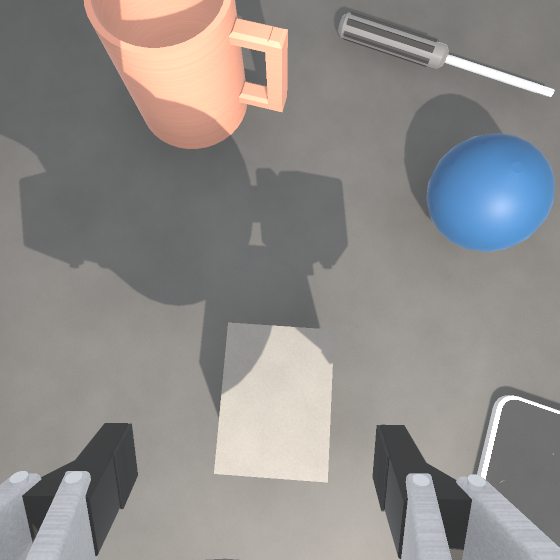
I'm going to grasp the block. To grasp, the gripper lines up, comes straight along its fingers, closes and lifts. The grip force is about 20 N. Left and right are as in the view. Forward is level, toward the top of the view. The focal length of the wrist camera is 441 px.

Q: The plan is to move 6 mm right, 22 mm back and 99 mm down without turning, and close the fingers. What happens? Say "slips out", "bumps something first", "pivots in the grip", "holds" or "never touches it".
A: holds

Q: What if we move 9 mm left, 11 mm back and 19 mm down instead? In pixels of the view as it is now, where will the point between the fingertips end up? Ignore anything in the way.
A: [233, 473]

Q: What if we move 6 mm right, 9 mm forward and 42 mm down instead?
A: [275, 412]

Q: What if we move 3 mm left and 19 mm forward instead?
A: [247, 393]

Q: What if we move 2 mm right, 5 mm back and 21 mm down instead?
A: [262, 454]
